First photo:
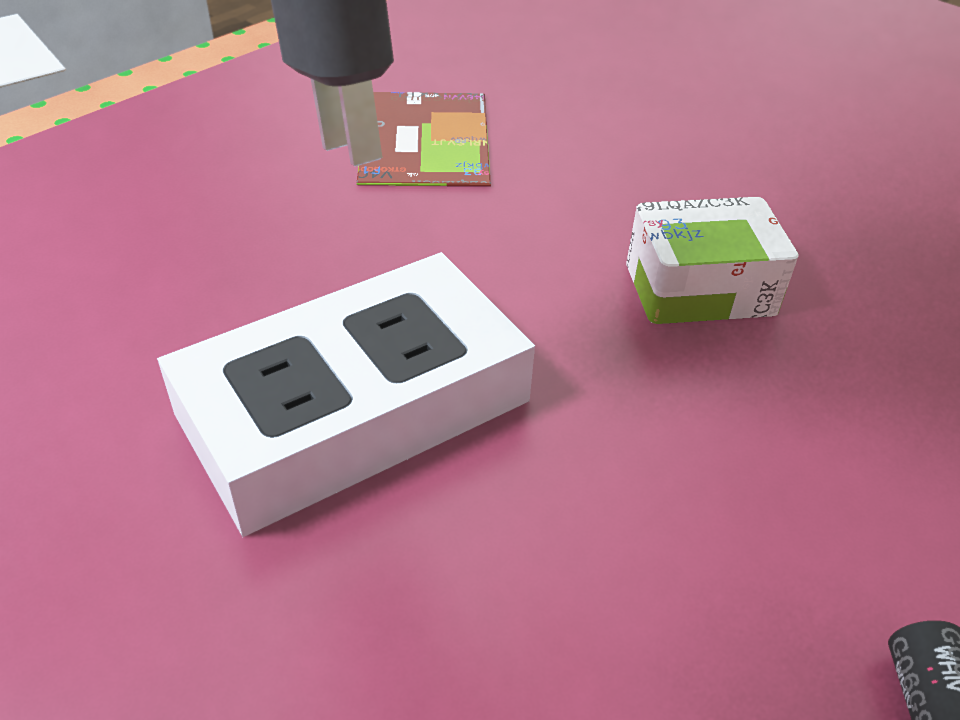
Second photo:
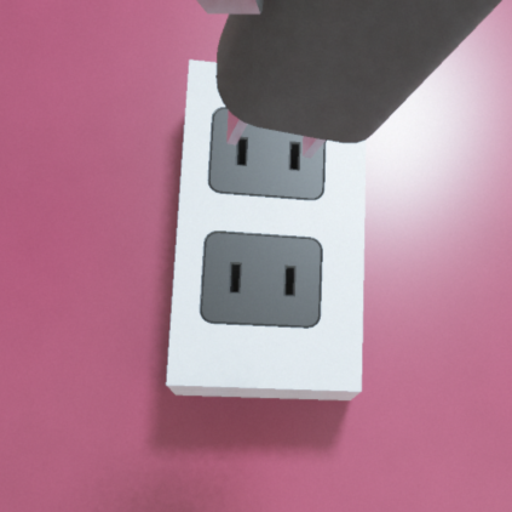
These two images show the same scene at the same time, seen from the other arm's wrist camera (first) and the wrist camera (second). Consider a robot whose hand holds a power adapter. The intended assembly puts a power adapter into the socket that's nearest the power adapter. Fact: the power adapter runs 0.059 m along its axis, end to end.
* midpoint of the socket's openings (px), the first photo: (404, 335)
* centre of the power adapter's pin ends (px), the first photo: (352, 154)
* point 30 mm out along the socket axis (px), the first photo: (400, 237)
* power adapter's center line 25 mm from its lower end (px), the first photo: (331, 25)
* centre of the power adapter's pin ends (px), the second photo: (269, 134)
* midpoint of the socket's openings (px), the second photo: (262, 279)
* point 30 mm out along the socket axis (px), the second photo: (264, 238)
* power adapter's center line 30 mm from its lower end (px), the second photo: (328, 42)
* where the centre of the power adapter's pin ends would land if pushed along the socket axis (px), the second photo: (265, 238)
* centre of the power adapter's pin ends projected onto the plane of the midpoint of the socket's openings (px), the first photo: (367, 350)

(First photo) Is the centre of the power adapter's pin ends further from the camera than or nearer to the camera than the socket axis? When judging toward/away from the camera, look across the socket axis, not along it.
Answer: nearer

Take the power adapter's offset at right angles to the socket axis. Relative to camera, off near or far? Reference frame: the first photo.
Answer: Near

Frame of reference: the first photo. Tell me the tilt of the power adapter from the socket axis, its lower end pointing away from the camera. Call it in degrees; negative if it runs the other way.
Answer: -12.7

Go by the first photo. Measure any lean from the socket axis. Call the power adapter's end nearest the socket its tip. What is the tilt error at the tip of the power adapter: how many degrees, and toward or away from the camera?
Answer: 12.7° toward the camera

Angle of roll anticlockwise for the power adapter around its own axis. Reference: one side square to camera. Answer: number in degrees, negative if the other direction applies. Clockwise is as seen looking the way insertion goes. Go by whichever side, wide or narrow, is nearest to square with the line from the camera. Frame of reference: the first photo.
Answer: +23.8

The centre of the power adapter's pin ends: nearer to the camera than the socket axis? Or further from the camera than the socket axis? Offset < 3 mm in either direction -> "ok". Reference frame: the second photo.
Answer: further
